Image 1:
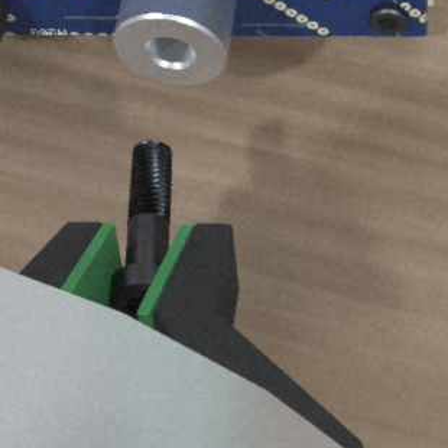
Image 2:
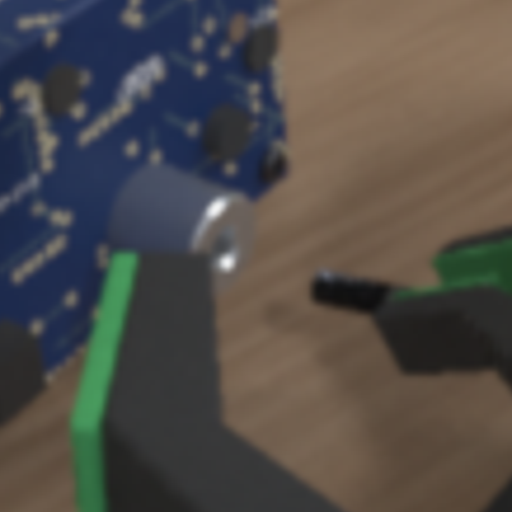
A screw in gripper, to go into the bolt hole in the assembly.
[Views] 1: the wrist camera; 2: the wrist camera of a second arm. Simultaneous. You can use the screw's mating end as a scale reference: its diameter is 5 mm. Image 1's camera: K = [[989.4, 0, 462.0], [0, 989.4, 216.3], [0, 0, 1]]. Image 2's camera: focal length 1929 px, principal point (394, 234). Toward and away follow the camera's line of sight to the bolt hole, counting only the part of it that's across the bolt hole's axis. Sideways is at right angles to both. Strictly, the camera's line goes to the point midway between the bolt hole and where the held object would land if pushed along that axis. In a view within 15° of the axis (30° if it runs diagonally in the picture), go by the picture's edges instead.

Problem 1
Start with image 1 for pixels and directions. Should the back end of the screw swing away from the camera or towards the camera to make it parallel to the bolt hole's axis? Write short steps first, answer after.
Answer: Tip at (152, 151)
20 mm back along its center line: (145, 286)
If it were straight, that would be at (125, 295)
The difference has a component of 10.1 px towards the camera
At about 3.52 px/mm, that's 10.1 / 3.52 = 2.9 mm
Its back end leans asin(2.9 / 20) = 8° that way, so its tip points away from the camera
Final answer: Away
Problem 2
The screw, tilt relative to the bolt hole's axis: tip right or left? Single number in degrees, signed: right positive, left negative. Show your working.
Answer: Tip at (152, 151)
20 mm back along its center line: (145, 286)
If it were straight, that would be at (125, 295)
The difference has a component of 18.1 px right
At about 9.07 px/mm, that's 18.1 / 9.07 = 2.0 mm
Its back end leans asin(2.0 / 20) = 6° that way, so its tip points left
Final answer: -6
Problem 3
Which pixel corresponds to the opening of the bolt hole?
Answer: (170, 53)
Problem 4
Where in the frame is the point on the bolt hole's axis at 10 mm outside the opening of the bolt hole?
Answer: (158, 114)
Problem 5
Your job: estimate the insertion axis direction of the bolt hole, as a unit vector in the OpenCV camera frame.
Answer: [0.01, -0.87, 0.49]
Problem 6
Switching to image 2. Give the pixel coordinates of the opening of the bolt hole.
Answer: (225, 247)
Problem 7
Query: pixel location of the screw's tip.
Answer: (317, 286)
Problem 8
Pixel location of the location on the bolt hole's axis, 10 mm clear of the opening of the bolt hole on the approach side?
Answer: (284, 271)
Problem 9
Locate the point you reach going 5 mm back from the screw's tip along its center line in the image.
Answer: (351, 293)
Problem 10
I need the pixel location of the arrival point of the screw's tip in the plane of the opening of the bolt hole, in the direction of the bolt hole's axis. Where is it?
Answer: (225, 248)
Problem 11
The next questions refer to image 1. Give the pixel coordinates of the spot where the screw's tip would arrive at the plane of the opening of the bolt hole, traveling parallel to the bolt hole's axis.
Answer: (171, 54)
